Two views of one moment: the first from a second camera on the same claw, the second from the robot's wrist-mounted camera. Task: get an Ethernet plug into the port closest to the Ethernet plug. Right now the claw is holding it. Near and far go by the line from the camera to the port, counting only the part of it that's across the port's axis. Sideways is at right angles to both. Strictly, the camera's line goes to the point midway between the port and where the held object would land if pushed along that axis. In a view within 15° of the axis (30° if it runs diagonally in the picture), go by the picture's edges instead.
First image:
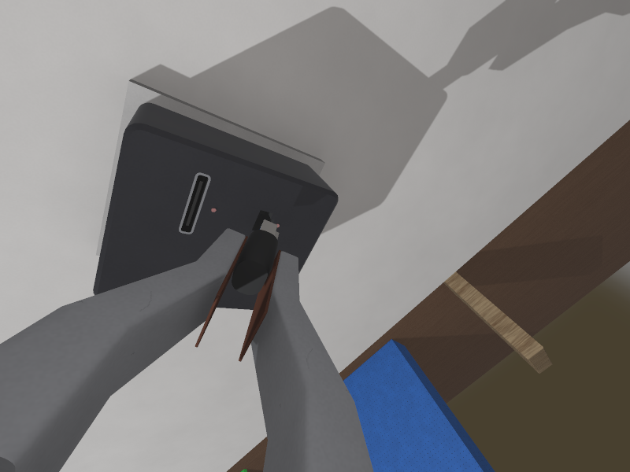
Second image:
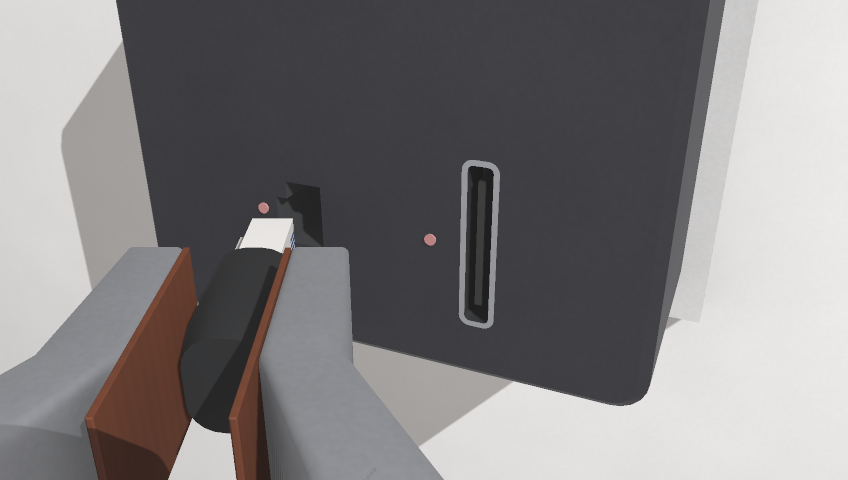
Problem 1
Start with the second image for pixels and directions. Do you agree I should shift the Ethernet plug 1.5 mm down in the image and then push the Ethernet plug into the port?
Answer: Not yet. That move goes the wrong way. Swing the Ethernet plug's tail end 14 deg up in the image and 18 deg away from the camera, pivoting on its leading end. Move the Ethernet plug 1.5 mm up in the image. Then push it straight in.
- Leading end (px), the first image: [266, 232]
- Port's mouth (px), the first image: [262, 221]
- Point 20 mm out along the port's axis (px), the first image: [272, 244]
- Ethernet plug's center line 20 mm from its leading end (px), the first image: [258, 253]
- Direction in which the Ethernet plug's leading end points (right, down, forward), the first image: [0.00, -0.44, 0.90]
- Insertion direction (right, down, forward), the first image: [-0.36, -0.54, 0.76]
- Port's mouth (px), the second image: [304, 215]
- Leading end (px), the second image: [275, 249]
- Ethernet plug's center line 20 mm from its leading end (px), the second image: [253, 312]
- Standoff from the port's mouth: 11.8 mm
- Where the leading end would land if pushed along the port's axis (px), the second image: [310, 220]
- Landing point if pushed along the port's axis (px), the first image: [260, 219]
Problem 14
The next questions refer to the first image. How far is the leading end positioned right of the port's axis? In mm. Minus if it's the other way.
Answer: -0.3
